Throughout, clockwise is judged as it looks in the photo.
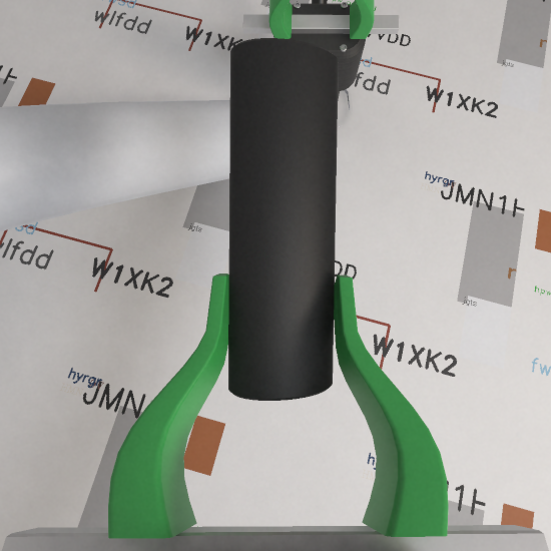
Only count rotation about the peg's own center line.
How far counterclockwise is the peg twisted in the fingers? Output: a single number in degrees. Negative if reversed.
-12
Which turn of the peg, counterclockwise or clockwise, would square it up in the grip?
counterclockwise
